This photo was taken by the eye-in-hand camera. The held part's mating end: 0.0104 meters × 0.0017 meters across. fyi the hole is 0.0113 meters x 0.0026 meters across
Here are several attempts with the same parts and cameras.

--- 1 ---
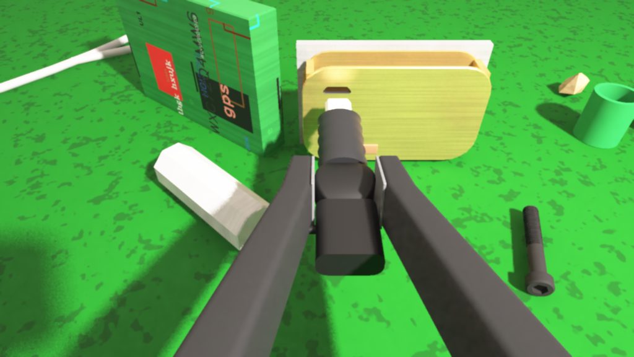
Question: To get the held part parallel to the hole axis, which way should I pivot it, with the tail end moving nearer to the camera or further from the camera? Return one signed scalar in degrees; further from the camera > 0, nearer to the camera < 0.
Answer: 0
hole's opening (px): [337, 90]
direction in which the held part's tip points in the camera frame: [0.00, -0.66, 0.75]

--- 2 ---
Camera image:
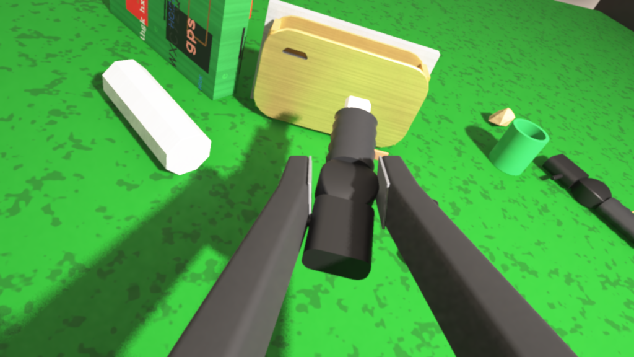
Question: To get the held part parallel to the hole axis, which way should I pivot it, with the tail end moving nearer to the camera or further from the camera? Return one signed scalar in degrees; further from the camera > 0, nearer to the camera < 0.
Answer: -1
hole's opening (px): [295, 53]
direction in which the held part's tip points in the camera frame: [0.15, -0.67, 0.73]

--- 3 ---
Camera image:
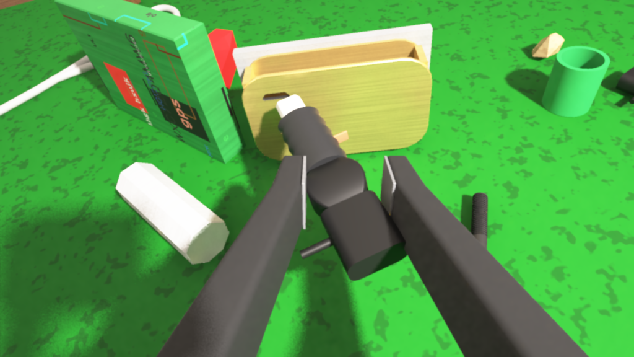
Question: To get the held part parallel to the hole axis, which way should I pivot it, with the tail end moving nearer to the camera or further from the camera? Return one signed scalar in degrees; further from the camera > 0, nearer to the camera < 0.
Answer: 5
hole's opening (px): [275, 96]
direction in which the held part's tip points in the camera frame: [-0.35, -0.65, 0.67]

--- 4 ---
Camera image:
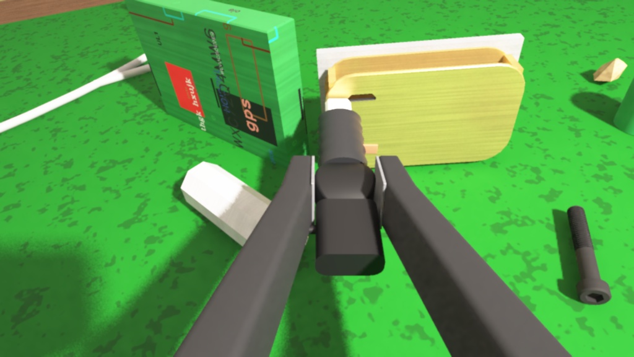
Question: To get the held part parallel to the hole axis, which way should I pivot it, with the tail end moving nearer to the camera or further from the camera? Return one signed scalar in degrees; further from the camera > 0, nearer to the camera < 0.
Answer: 0
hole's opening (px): [361, 97]
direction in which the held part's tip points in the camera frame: [0.00, -0.66, 0.75]

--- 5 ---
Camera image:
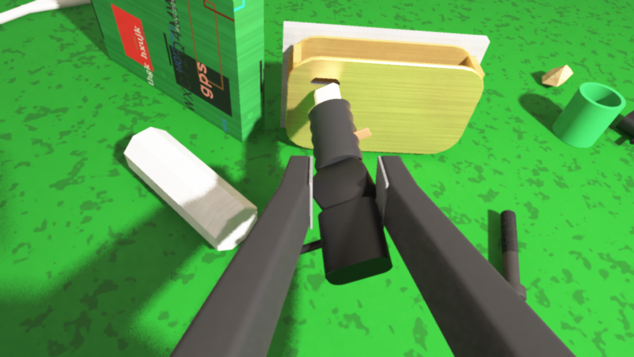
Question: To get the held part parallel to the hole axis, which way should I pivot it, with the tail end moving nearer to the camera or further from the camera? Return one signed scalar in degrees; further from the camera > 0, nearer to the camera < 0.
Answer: 1
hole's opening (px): [325, 81]
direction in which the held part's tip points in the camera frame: [-0.10, -0.74, 0.66]

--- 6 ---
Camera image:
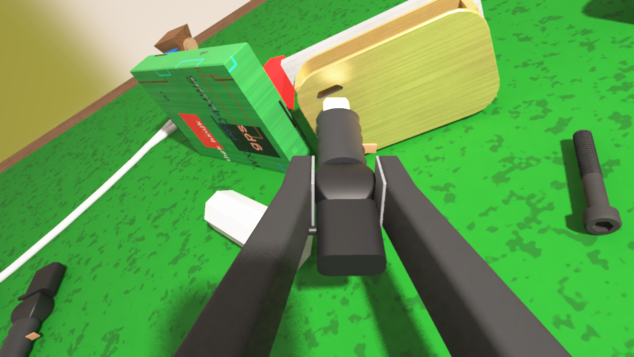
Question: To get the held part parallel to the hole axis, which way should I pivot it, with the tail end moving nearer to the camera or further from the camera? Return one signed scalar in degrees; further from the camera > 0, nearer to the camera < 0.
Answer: -1
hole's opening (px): [329, 91]
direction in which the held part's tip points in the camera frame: [-0.02, -0.67, 0.74]

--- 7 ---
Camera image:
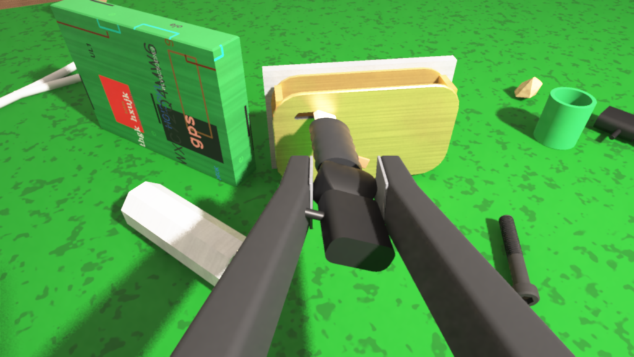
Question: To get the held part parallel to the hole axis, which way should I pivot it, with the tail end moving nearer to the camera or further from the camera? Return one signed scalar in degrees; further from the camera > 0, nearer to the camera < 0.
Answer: 7
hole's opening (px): [308, 115]
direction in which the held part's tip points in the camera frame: [-0.09, -0.56, 0.82]

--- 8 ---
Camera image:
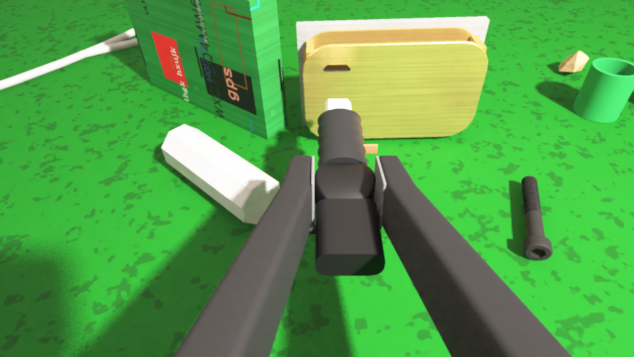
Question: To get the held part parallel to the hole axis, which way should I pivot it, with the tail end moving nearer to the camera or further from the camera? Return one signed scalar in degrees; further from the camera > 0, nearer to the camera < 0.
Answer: 0
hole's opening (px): [336, 68]
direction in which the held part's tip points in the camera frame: [0.00, -0.66, 0.75]
